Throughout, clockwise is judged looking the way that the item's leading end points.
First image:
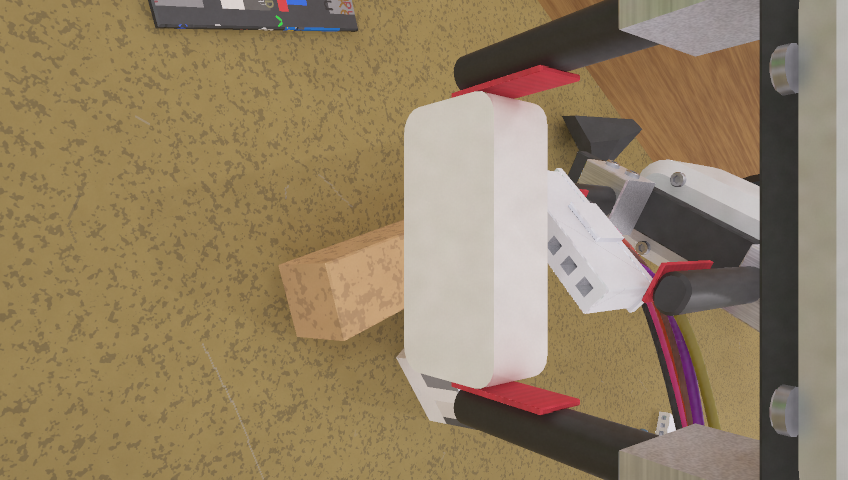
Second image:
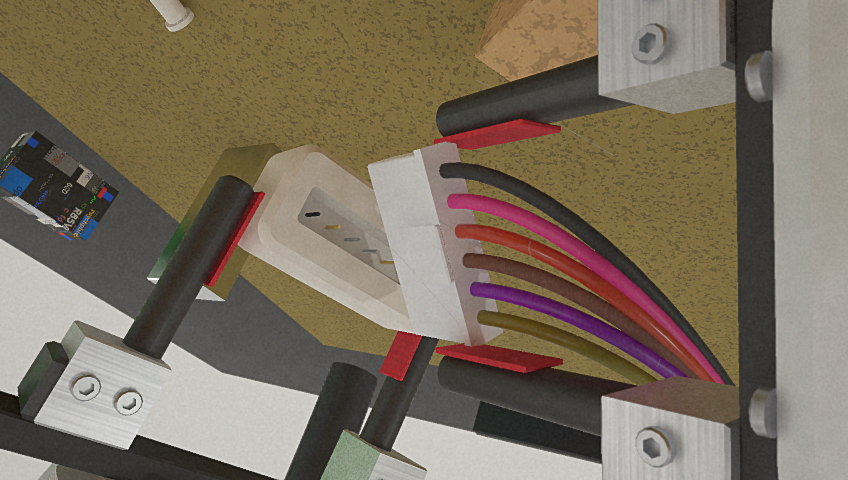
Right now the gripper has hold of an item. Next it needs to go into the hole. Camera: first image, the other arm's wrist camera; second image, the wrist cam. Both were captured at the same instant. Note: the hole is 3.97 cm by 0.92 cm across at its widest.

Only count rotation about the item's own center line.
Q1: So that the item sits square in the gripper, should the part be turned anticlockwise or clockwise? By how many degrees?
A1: 18 degrees clockwise
